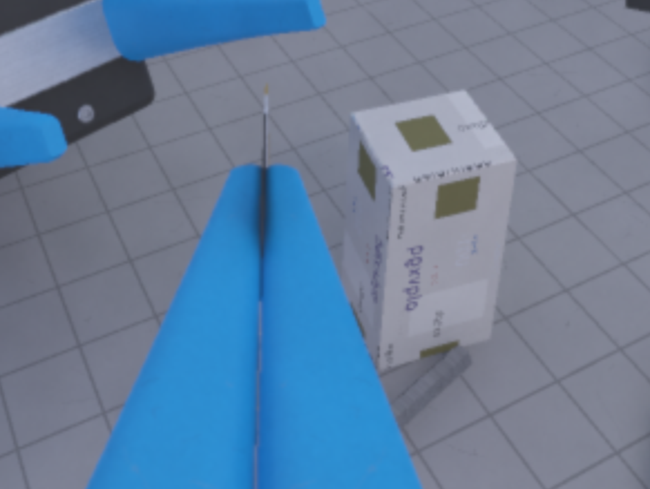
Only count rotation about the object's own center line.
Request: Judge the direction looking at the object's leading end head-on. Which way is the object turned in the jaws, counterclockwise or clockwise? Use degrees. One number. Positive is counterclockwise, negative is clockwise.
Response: 0

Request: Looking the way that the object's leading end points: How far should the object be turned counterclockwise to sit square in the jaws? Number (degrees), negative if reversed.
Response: 0

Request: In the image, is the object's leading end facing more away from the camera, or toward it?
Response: away
